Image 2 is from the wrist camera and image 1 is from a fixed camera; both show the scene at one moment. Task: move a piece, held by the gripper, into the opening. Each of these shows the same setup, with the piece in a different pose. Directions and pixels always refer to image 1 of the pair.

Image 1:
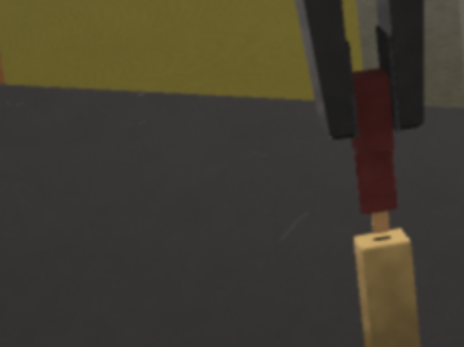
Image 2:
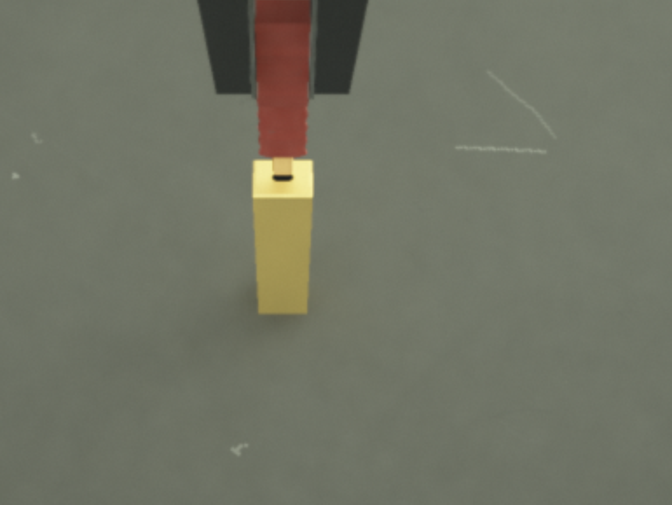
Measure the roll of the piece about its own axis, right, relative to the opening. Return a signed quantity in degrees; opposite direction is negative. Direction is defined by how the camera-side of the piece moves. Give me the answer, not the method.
0
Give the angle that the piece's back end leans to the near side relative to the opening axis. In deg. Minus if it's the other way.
0
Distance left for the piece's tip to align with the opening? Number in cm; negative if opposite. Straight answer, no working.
0.00
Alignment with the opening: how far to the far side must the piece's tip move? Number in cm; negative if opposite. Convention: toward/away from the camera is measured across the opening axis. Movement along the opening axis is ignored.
0.00
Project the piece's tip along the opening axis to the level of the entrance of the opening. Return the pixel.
x=382, y=238

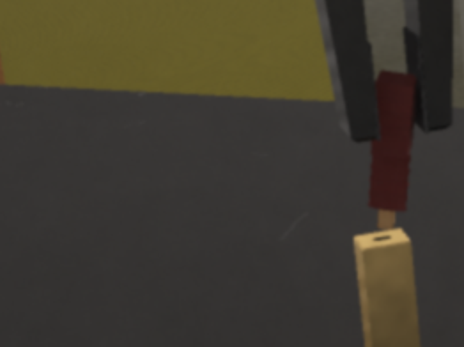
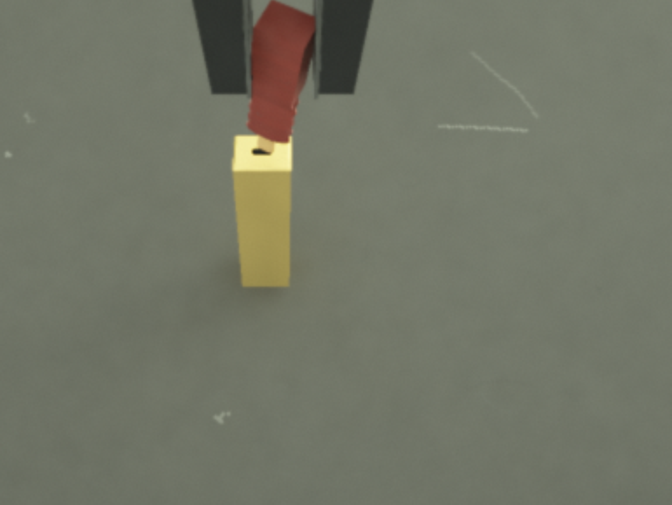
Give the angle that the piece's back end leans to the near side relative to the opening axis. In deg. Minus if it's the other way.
10
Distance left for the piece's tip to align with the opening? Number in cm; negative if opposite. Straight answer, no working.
0.10
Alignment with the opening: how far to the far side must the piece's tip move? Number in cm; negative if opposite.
0.12
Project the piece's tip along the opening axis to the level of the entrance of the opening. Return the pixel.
x=386, y=240

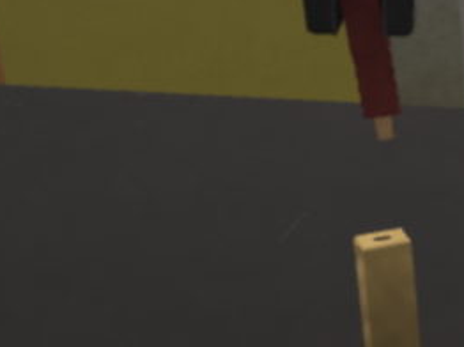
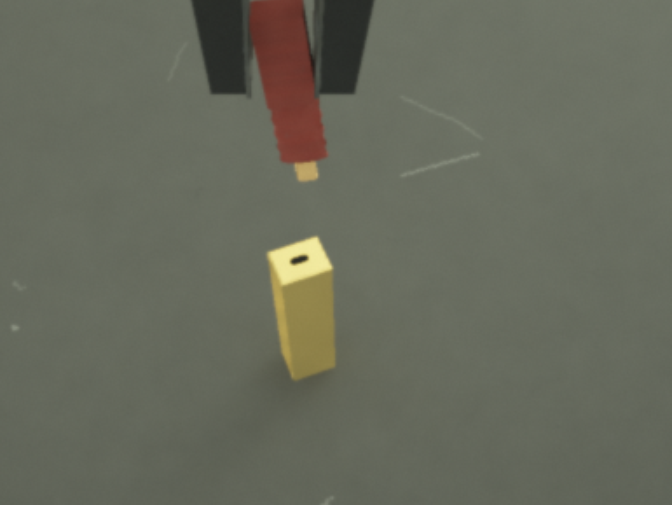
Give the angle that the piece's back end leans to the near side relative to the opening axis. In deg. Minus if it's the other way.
-3
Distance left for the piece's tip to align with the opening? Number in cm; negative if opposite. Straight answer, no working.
0.29
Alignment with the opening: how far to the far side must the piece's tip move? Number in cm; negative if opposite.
-0.12
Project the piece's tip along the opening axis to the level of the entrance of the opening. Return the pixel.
x=395, y=235
